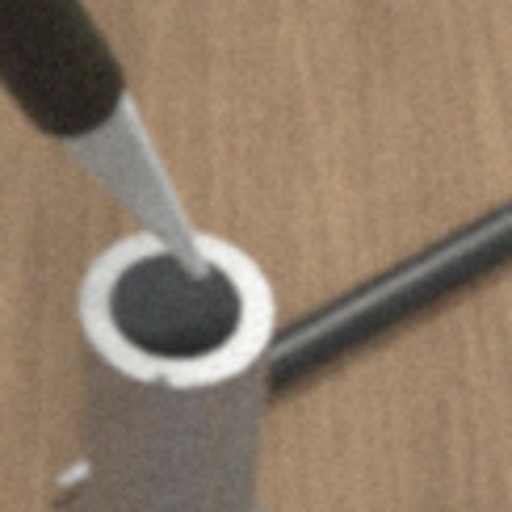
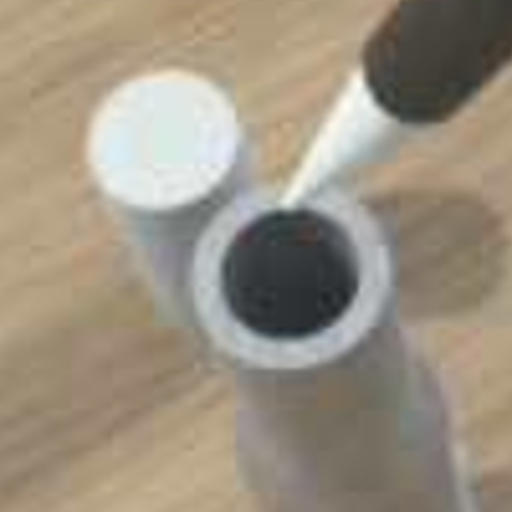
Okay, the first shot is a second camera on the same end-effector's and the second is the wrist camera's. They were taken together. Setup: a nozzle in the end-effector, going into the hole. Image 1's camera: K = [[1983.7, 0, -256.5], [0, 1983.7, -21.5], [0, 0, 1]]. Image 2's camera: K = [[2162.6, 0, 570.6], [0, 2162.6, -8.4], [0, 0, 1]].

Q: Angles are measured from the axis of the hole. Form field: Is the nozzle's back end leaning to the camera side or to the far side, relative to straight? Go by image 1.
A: The back end leans 15° to the camera side.

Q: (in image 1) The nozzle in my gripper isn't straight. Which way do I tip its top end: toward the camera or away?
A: Away from the camera.

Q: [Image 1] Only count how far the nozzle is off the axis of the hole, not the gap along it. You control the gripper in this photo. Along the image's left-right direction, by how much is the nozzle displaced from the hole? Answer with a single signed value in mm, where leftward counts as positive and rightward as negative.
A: -2.7 mm

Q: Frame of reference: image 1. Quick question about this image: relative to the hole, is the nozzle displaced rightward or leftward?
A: It's displaced rightward.

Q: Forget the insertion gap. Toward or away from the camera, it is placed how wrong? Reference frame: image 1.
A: Too much toward the camera

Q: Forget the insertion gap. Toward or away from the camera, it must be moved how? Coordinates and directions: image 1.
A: Away from the camera

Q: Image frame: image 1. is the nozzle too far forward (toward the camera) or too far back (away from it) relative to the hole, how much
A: too far forward, 2.8 mm

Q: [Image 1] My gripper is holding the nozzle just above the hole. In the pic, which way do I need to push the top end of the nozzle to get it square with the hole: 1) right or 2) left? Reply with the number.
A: 1

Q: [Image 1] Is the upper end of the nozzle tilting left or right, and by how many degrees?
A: Left, 16 degrees

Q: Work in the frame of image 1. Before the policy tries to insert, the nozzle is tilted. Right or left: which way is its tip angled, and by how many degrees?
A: Right, 16 degrees
